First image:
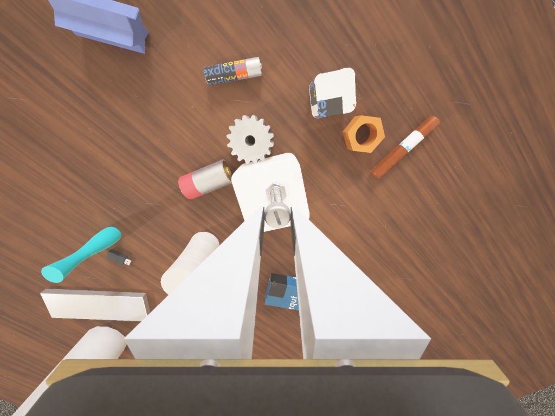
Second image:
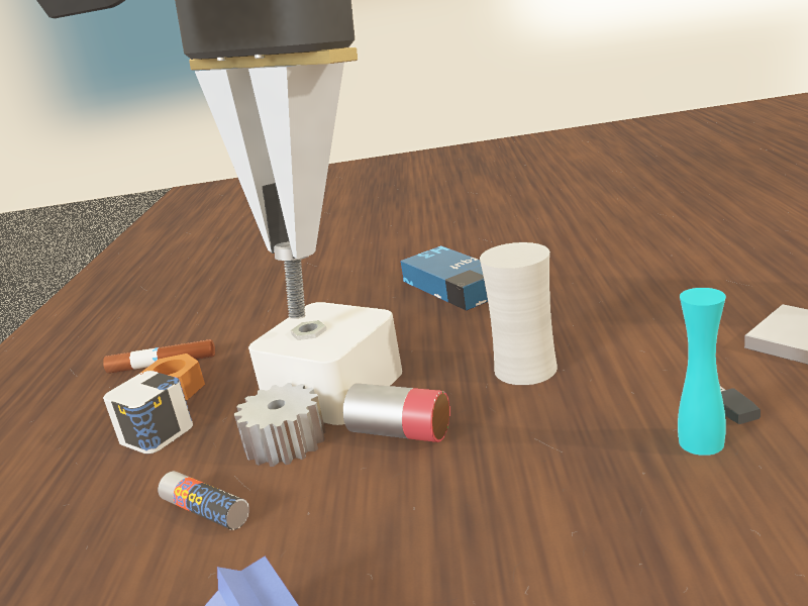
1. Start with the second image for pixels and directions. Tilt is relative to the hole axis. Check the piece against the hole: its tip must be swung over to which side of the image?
Right
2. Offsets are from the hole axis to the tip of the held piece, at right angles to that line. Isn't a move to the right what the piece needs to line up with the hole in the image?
Yes
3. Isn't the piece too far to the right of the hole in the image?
No
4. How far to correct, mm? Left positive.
-4.7 mm
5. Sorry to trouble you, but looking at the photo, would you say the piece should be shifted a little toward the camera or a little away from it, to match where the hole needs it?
away
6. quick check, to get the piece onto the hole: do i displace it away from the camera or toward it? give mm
away from the camera, 3.0 mm
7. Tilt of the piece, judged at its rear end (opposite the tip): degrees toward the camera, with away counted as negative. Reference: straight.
-7°
